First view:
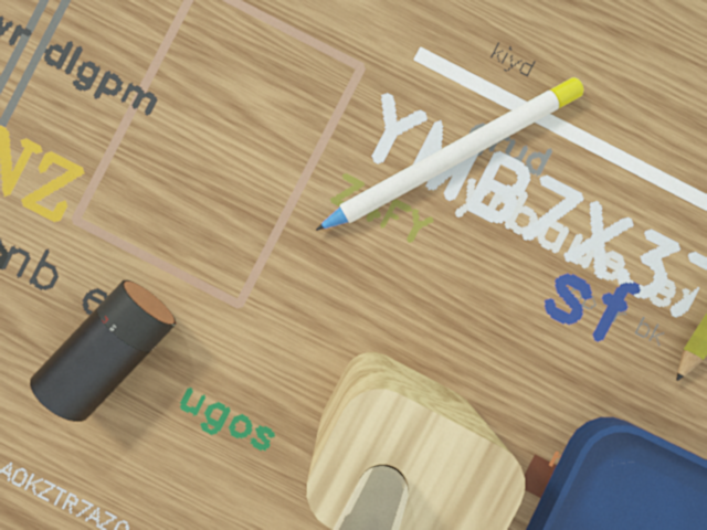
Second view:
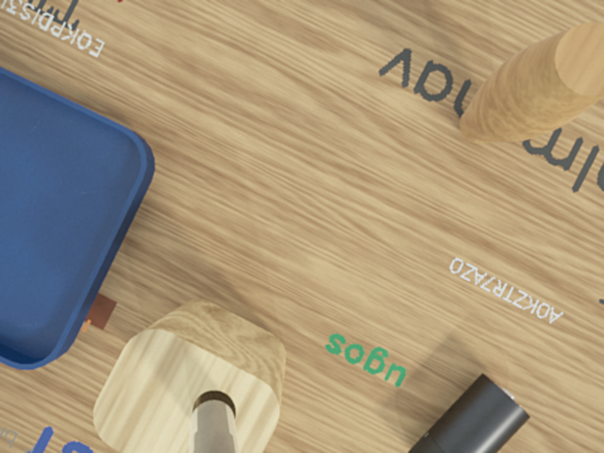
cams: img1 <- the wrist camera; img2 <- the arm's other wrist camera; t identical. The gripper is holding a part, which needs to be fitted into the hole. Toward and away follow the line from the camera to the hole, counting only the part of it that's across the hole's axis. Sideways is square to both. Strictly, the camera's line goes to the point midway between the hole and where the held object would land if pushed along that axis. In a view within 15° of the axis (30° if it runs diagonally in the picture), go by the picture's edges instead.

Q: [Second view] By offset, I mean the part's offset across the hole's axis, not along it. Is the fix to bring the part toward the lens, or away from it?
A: Toward the lens, 1.2 mm.
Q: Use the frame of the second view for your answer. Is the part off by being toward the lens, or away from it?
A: Away from the lens, 1.2 mm.
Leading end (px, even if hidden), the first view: (383, 490)
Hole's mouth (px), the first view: (383, 489)
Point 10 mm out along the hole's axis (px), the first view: (384, 504)
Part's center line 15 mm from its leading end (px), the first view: (374, 511)
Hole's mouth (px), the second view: (214, 411)
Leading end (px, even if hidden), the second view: (212, 420)
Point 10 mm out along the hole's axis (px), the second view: (208, 423)
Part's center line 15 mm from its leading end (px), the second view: (213, 440)
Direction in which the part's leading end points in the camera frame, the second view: [-0.20, -0.01, 0.98]
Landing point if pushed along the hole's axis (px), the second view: (214, 416)
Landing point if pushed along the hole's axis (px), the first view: (382, 484)
